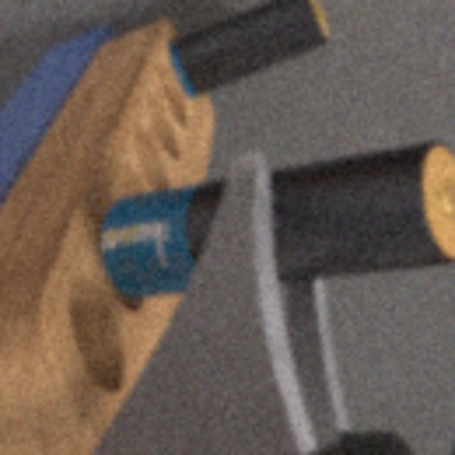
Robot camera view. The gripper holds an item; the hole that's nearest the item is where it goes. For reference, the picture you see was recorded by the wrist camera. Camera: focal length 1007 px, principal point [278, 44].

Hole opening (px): [120, 262]
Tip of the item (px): [134, 246]
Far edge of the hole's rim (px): [135, 256]
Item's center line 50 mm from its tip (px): [346, 216]
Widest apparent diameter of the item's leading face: 103 px
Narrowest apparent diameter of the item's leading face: 66 px
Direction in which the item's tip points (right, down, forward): [-0.84, 0.21, 0.50]
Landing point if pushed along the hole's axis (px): [108, 256]

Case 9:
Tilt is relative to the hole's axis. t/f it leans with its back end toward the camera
true

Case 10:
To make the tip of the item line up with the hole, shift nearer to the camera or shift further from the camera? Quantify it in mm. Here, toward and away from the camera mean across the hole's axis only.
Hard to tell from this view: probably between 0 mm and 10 mm further. I'd look again from closer, or from another side.

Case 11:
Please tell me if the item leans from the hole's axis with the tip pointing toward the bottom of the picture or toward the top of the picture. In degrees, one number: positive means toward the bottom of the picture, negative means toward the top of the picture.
-10

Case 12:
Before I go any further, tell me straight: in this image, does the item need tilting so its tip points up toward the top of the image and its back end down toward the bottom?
No
